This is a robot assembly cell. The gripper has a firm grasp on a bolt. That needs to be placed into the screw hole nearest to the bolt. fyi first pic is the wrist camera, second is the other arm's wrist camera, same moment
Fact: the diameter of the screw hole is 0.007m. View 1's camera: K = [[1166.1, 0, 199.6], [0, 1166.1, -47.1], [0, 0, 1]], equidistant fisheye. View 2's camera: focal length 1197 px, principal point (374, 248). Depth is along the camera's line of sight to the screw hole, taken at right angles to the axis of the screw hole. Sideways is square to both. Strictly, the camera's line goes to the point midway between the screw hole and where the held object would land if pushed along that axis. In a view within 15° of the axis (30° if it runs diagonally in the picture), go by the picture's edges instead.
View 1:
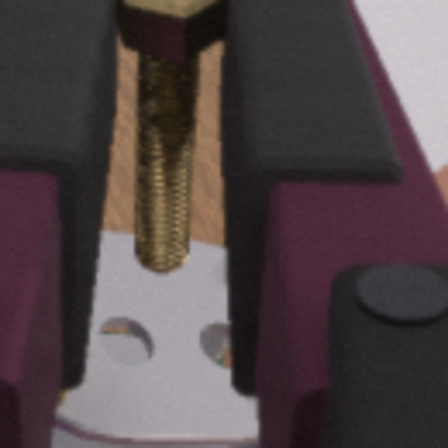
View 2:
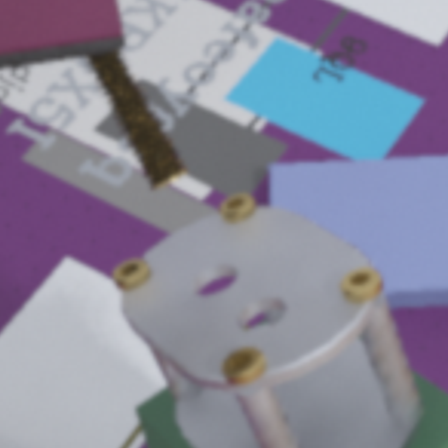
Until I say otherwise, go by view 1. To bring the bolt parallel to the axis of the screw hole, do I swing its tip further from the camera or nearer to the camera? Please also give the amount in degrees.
nearer, 12°
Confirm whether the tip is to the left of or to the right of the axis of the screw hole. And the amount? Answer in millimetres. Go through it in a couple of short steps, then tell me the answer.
Tip at (161, 253), screw hole at (126, 340)
Gap along the axis ≈ 16.1 mm
Pushed straight in, it lands at (109, 336)
Its miss has a component of 17.2 px to the left
Scale that way ≈ 8.56 px/mm
Offset = 17.2 / 8.56 = 2.0 mm
Answer: left, 2.0 mm
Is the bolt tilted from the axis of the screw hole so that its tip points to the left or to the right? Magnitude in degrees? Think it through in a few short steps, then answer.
Tip at (161, 253)
30 mm back along its center line: (169, 46)
If it were straight, that would be at (284, 54)
The difference has a component of 100.3 px to the left
At about 10.99 px/mm, that's 100.3 / 10.99 = 9.1 mm
Its tail end leans asin(9.1 / 30) = 18° that way, so its tip points to the right
Answer: right, 18°
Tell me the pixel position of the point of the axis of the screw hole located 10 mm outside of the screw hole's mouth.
(158, 291)
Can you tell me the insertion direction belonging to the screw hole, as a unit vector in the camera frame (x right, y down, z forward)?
[-0.40, 0.76, 0.51]
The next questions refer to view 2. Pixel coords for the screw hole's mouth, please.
(214, 279)
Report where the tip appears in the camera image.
(170, 180)
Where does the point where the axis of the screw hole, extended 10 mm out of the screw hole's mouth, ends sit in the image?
(190, 223)
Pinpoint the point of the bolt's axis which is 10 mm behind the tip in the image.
(134, 114)
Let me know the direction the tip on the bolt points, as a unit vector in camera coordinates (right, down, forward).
[0.44, 0.87, 0.24]
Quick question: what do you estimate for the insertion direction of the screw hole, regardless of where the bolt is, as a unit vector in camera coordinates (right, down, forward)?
[0.27, 0.79, 0.56]
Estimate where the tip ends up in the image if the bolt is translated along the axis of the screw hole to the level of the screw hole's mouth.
(211, 272)
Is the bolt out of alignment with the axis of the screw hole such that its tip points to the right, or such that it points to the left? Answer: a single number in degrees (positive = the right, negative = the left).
5
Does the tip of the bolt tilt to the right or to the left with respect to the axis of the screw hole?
right
